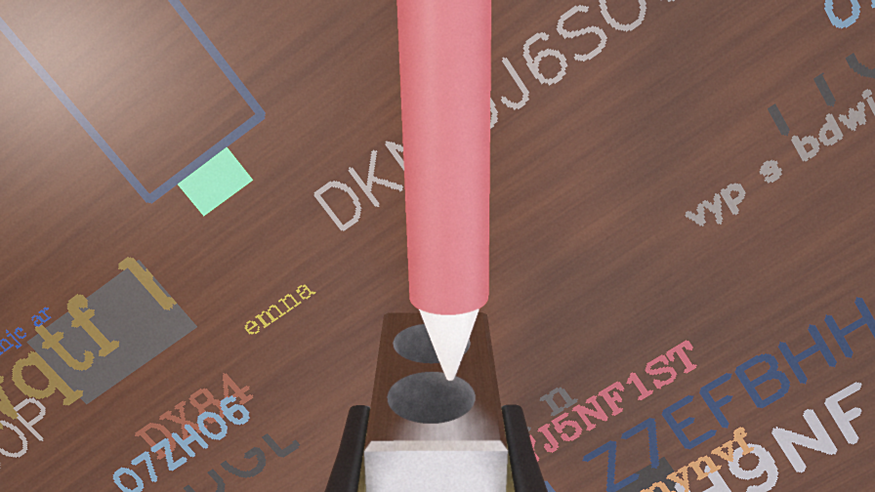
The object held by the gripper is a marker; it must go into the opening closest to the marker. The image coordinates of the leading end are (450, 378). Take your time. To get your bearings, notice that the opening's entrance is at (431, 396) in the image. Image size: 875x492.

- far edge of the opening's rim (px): (431, 371)
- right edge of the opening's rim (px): (475, 396)
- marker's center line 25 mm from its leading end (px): (448, 280)
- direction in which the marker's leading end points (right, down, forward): [0.02, 0.92, 0.40]
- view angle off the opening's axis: 55°
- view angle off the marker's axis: 56°
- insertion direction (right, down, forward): [0.00, 0.92, 0.39]
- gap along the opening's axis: 0.08 cm
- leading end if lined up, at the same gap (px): (431, 393)
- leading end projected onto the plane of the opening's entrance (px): (450, 381)
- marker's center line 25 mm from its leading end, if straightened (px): (451, 279)
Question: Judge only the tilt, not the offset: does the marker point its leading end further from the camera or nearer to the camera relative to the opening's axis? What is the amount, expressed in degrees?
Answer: 1° further
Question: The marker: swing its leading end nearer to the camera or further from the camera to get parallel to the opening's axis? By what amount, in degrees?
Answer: 1° nearer
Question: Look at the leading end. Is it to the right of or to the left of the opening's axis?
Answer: right
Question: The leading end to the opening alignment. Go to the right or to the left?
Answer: left
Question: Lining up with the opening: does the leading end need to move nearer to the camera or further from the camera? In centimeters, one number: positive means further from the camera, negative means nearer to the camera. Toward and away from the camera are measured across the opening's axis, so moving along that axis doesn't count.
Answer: -0.59
